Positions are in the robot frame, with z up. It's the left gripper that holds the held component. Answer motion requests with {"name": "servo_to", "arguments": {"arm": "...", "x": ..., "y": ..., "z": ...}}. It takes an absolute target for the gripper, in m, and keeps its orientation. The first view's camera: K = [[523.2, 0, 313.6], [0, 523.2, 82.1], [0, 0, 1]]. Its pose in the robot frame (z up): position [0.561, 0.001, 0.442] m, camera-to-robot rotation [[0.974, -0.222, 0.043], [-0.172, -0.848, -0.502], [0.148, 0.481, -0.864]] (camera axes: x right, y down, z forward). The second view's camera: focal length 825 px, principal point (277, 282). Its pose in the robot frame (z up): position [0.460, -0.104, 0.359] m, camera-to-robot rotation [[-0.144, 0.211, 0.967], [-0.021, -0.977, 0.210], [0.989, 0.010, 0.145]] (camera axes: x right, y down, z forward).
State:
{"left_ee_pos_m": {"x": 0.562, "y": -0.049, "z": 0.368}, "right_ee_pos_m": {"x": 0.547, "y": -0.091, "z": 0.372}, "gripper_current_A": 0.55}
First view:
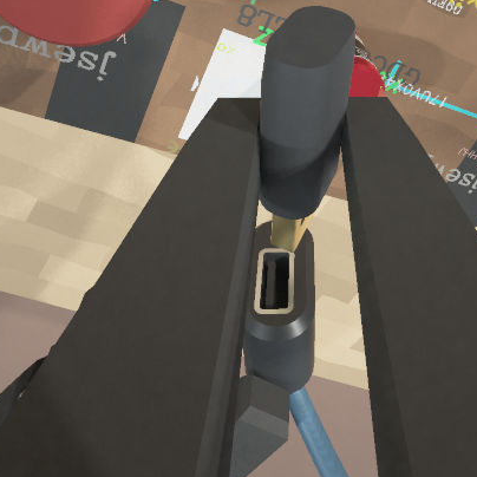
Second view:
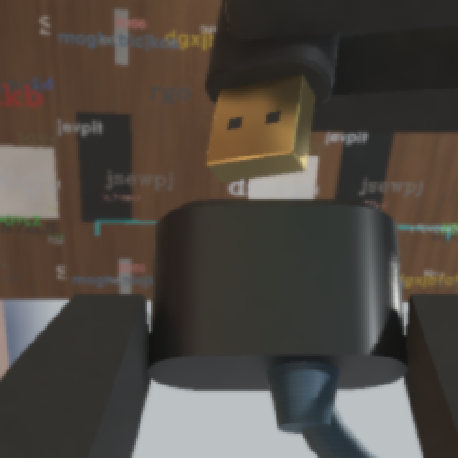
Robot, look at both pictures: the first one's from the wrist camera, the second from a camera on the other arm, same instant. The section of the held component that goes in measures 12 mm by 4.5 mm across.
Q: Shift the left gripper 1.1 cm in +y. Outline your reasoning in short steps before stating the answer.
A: Now at {"x": 0.562, "y": -0.049, "z": 0.368}
Move by {"x": 0.000, "y": 0.011, "z": 0.000}
x: 0.562 + 0.000 = 0.562
y: -0.049 + 0.011 = -0.038
z: 0.368 + 0.000 = 0.368
Answer: {"name": "servo_to", "arguments": {"arm": "left", "x": 0.562, "y": -0.038, "z": 0.368}}
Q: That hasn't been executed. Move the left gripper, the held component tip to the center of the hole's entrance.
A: {"name": "servo_to", "arguments": {"arm": "left", "x": 0.556, "y": -0.057, "z": 0.372}}
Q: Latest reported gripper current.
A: 0.55 A
